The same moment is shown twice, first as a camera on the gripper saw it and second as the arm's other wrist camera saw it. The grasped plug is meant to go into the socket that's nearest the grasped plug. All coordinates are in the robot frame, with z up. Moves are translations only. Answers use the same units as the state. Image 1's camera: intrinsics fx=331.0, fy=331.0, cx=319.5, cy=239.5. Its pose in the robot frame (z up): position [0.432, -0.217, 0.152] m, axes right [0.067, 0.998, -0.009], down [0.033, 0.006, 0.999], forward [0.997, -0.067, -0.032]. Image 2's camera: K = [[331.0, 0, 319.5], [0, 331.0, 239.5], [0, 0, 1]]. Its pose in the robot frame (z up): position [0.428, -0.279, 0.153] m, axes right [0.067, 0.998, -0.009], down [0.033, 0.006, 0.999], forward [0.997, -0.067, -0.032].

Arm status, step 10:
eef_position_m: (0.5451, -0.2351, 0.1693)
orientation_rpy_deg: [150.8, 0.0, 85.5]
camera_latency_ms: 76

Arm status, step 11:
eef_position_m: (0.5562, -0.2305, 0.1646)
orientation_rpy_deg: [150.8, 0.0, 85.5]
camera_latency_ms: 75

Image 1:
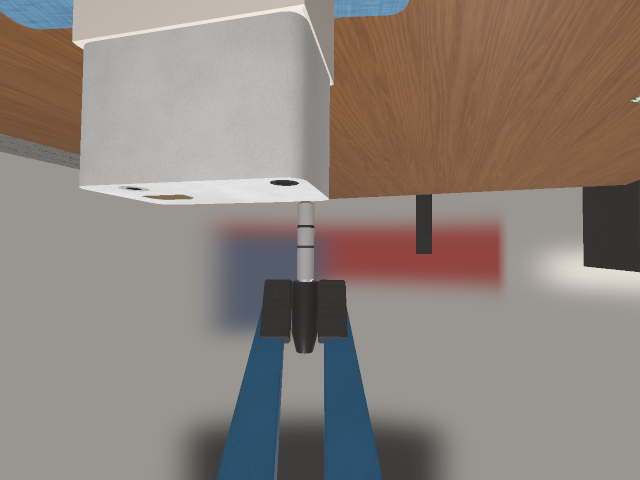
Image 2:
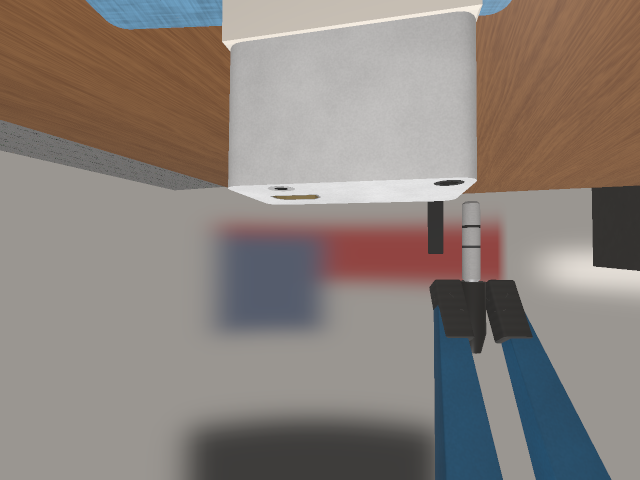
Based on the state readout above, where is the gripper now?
(0.5562, -0.2305, 0.1646)
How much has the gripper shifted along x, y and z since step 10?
(0.0111, 0.0046, -0.0047)
